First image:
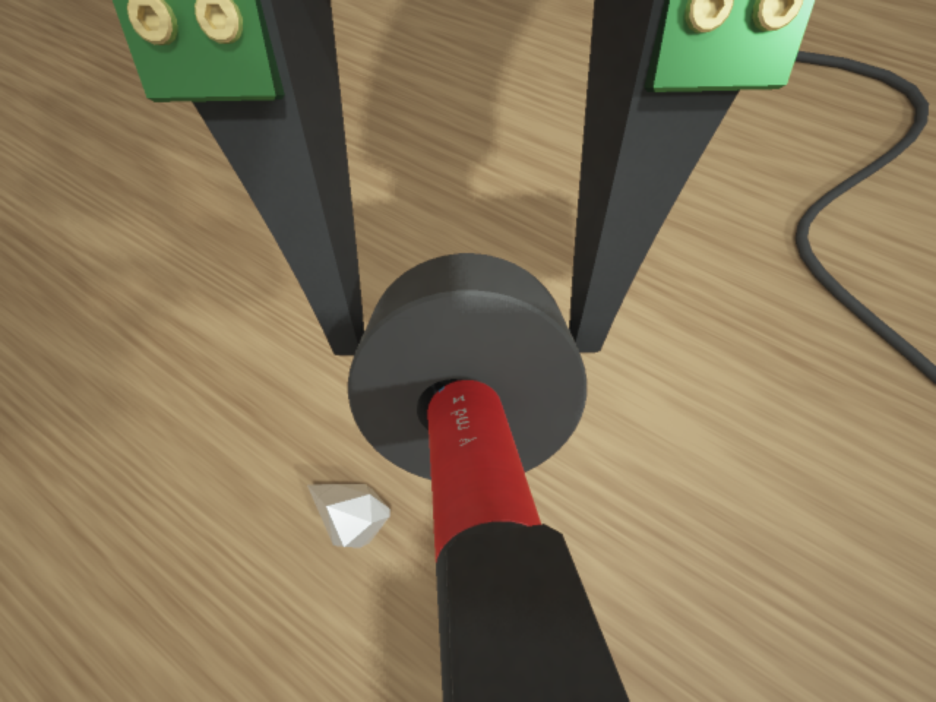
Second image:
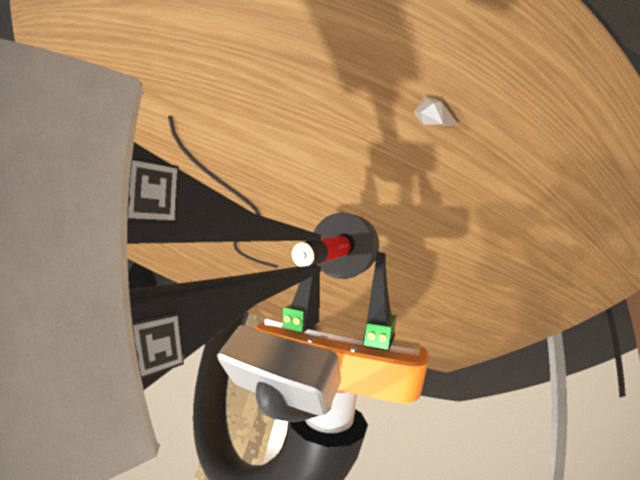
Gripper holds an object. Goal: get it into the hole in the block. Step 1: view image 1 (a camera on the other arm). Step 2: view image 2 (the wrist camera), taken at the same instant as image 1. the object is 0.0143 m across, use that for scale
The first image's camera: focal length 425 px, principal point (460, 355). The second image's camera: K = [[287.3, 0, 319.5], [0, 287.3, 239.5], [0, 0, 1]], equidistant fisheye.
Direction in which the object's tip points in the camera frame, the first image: [-0.10, -0.45, 0.89]
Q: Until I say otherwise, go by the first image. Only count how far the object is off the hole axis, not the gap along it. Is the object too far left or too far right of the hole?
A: right
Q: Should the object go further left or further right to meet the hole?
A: left
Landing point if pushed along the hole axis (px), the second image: (341, 245)
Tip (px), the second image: (340, 246)
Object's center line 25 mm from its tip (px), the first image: (483, 511)
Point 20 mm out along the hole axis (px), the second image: (335, 245)
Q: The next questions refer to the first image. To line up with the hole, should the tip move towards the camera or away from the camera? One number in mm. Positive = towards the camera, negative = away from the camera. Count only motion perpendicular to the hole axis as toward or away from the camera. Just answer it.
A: -2
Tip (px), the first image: (464, 411)
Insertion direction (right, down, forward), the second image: [0.38, -0.02, 0.93]
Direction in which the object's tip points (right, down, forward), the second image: [0.48, -0.08, 0.88]
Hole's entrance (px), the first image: (454, 410)
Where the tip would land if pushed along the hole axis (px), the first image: (464, 404)
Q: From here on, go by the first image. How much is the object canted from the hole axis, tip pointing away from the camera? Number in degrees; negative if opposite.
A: 4
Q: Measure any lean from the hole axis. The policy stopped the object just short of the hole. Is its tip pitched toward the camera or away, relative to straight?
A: Its tip is pitched away from the camera.
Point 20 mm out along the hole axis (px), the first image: (452, 489)
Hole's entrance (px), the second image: (344, 244)
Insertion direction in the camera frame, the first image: [0.01, -0.51, 0.86]
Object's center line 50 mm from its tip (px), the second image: (302, 255)
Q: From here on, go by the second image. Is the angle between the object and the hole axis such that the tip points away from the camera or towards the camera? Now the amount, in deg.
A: Towards, 7°
